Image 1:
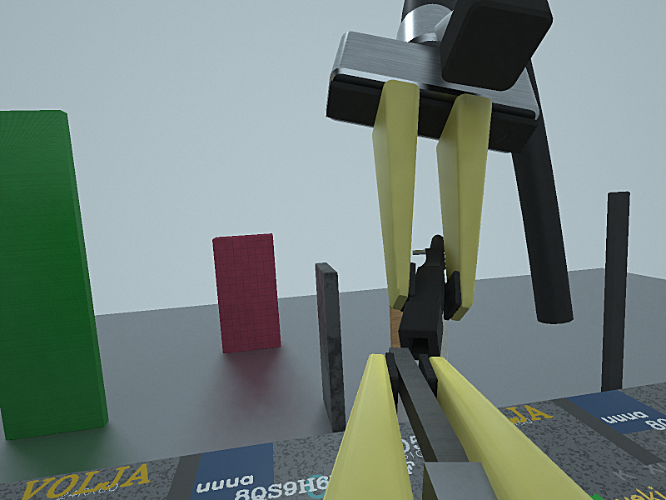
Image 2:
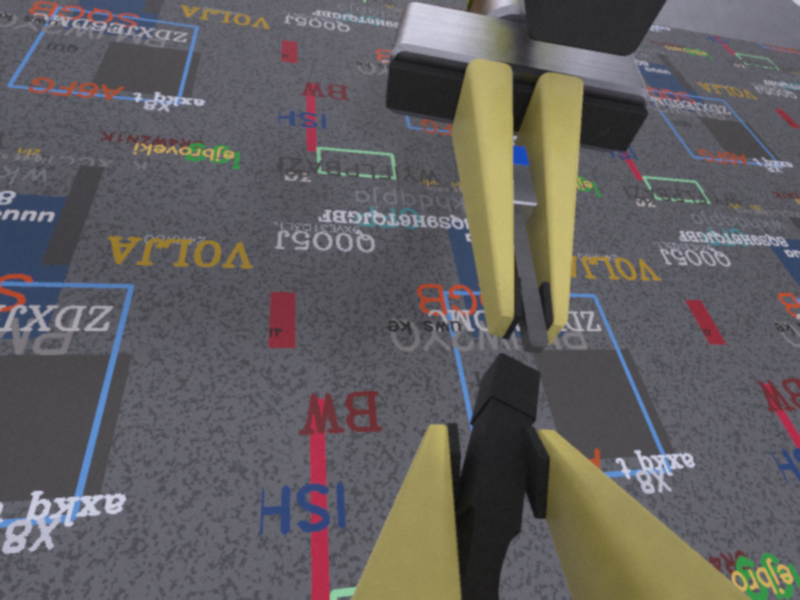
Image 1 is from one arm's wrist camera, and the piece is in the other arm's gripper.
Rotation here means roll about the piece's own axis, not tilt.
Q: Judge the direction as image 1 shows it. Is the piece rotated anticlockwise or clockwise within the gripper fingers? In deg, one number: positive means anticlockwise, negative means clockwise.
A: 22
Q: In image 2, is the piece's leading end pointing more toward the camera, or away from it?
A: Away
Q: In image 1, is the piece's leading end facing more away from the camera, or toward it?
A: Toward
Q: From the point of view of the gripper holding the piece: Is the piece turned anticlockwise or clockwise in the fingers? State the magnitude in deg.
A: 22° clockwise
